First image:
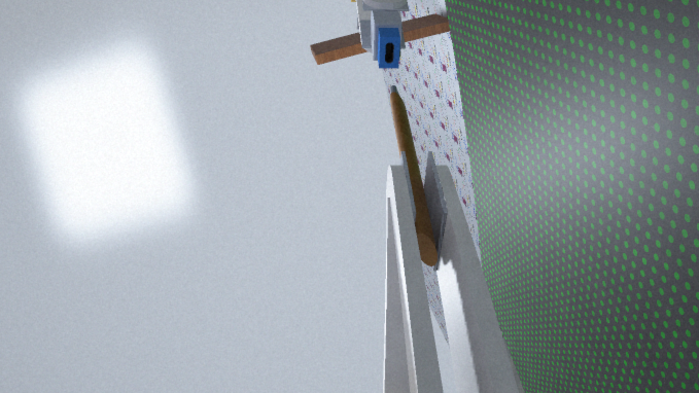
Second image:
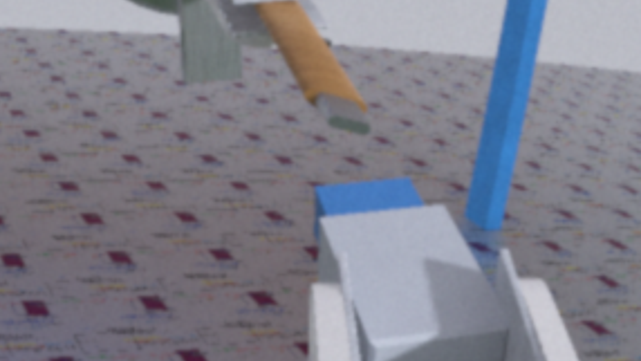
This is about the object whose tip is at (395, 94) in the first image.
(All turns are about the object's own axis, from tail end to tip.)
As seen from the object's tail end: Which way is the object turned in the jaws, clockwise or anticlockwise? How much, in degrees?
anticlockwise, 22 degrees
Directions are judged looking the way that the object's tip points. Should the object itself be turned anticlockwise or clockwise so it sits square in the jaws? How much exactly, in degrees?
clockwise, 22 degrees
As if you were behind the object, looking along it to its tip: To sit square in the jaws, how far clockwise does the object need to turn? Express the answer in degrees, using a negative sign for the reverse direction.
22
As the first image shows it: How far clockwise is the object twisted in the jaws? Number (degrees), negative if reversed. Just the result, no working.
-22
